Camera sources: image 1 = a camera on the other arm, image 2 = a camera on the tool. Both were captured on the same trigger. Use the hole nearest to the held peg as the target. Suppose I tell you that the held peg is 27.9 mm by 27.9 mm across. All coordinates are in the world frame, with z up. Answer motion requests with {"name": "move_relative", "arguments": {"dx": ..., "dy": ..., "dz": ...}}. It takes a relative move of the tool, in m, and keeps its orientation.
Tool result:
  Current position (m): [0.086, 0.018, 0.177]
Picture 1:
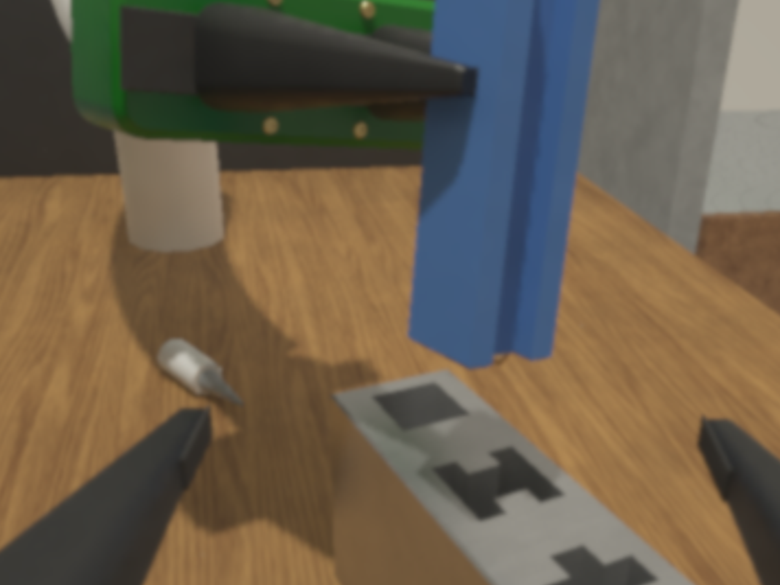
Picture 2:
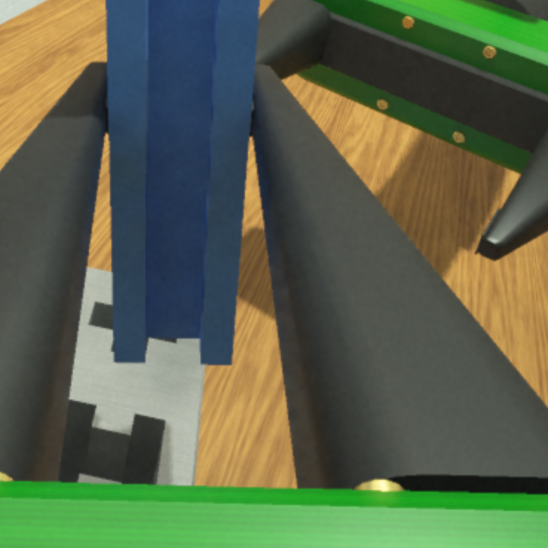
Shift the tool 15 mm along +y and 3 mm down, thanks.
{"name": "move_relative", "arguments": {"dx": 0.000, "dy": 0.015, "dz": -0.003}}
